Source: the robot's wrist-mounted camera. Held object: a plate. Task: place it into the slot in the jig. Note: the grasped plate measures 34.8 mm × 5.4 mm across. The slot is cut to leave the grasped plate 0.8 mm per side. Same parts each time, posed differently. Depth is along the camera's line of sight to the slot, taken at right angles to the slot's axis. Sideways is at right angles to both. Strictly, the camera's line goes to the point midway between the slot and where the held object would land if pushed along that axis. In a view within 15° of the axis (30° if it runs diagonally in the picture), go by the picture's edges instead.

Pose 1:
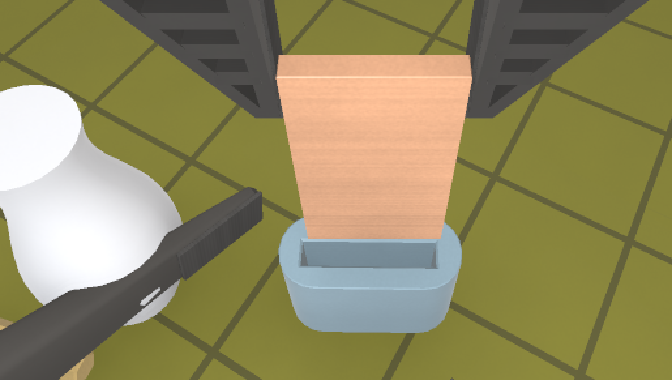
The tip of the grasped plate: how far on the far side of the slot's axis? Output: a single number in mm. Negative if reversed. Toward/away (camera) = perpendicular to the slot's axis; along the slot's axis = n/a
+3.7
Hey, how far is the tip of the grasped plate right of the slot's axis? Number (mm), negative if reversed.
+1.6
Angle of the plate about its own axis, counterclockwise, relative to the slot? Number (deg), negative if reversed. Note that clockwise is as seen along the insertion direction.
+1
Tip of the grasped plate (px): [374, 229]
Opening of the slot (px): [368, 253]
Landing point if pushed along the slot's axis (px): [374, 240]
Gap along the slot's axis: 6.9 mm

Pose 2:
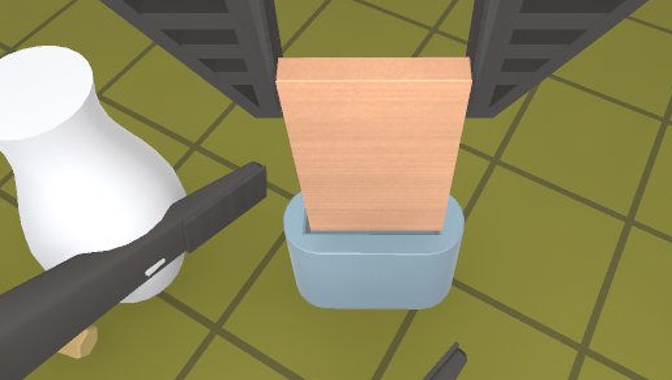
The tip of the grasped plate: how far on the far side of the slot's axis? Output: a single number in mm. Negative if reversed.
-2.0
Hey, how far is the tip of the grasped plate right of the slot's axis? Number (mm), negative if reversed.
+1.1
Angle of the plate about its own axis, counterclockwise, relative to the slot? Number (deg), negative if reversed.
0
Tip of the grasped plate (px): [376, 221]
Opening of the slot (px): [372, 221]
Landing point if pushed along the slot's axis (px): [376, 227]
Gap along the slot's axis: 3.6 mm

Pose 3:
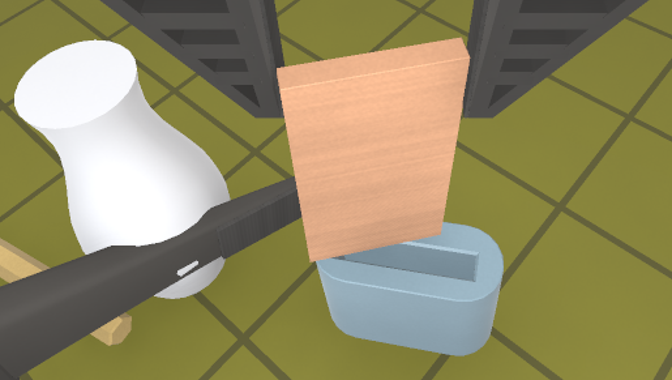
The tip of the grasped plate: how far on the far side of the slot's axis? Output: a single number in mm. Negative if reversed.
+4.7
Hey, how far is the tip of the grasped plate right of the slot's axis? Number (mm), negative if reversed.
-7.6
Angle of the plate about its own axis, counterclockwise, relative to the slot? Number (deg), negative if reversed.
+25
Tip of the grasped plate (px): [374, 239]
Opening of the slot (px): [404, 255]
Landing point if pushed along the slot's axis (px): [374, 241]
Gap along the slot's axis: 1.2 mm

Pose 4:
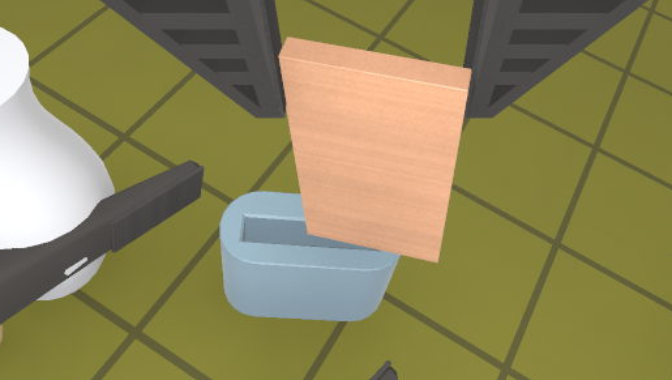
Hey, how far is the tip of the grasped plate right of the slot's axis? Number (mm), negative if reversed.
+16.4
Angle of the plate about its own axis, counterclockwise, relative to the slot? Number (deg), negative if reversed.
-14
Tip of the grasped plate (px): [374, 239]
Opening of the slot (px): [312, 232]
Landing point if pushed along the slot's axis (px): [371, 246]
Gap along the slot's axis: 4.5 mm

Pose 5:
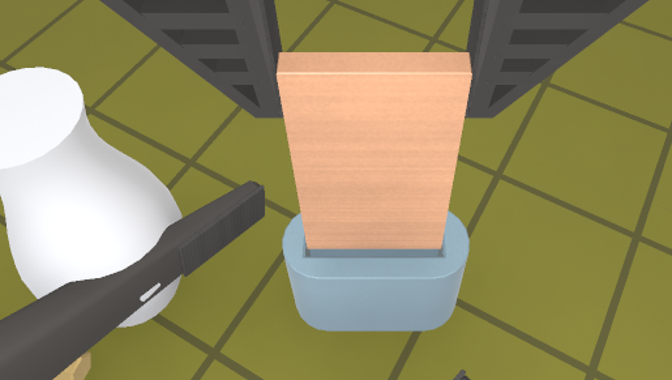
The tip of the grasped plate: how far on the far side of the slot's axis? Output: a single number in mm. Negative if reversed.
0.0
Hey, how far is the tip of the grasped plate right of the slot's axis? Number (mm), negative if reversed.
0.0
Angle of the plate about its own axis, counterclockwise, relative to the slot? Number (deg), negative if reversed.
0
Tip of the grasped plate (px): [374, 239]
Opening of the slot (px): [374, 243]
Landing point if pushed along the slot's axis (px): [374, 243]
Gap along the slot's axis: 2.3 mm

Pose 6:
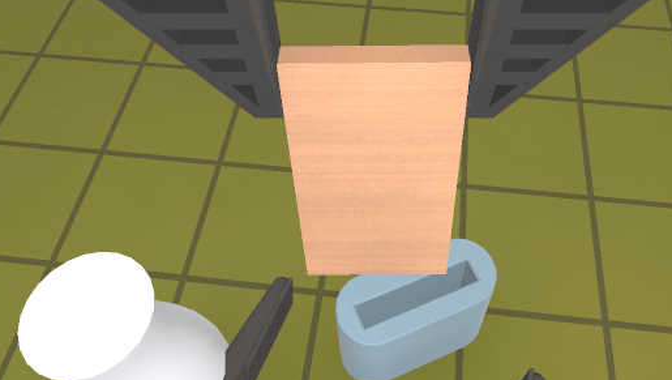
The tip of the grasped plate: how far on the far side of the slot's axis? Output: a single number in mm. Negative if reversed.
-5.4
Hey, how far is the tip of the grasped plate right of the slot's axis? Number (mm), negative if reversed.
-11.5
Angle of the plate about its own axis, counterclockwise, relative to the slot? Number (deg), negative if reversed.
-23
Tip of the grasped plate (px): [376, 265]
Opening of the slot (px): [417, 291]
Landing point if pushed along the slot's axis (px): [376, 306]
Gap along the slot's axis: 27.2 mm

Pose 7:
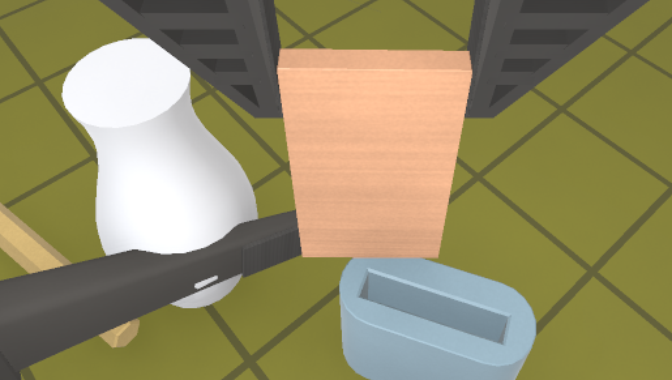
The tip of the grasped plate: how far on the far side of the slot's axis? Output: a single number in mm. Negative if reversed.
+12.2
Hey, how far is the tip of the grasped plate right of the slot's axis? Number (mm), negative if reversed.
-17.4
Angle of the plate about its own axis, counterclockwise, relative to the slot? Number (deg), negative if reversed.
+19
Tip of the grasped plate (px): [370, 248]
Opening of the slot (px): [433, 305]
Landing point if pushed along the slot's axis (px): [370, 252]
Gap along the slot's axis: 2.2 mm

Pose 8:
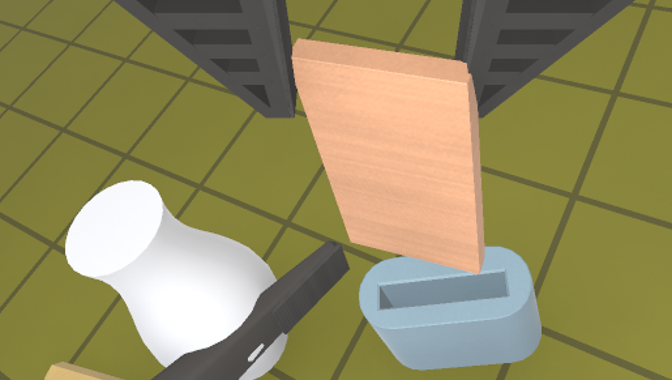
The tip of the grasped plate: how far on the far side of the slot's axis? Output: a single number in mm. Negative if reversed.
+2.0
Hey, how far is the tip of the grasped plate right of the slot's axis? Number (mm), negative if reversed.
-1.3
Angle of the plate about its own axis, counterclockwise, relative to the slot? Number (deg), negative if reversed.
-19
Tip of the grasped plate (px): [416, 249]
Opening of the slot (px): [441, 289]
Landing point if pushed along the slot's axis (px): [434, 285]
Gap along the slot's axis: 23.5 mm
